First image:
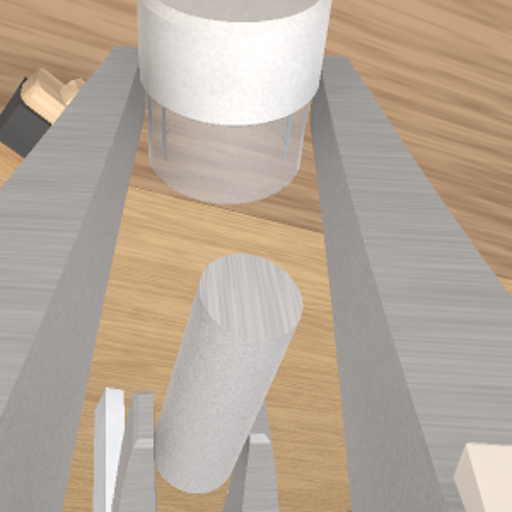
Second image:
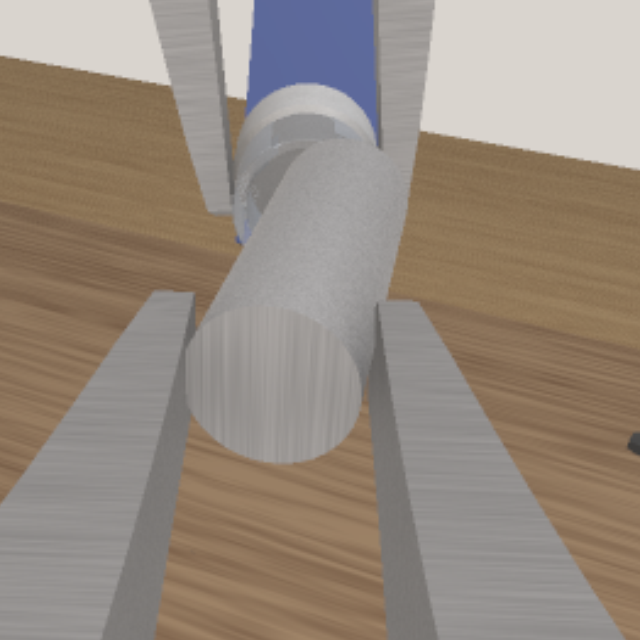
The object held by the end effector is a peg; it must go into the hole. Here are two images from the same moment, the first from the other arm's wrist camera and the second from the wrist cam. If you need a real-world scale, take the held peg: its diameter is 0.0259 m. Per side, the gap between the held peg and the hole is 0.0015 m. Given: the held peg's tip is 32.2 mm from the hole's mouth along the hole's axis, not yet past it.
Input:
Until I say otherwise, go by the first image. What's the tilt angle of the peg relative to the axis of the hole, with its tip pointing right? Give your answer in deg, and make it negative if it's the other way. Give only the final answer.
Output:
10
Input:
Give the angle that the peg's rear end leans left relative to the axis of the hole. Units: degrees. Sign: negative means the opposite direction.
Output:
10
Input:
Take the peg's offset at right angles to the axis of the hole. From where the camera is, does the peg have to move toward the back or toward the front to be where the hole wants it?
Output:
back
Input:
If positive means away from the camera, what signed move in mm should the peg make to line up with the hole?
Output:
+14 mm
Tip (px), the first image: (251, 294)
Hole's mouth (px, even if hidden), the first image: (224, 152)
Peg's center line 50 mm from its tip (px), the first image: (209, 406)
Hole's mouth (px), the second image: (306, 212)
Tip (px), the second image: (343, 201)
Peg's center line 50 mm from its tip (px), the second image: (300, 312)
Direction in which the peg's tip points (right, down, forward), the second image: [0.20, -0.53, 0.82]
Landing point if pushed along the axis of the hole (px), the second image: (339, 150)
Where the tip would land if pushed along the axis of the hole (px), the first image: (261, 197)
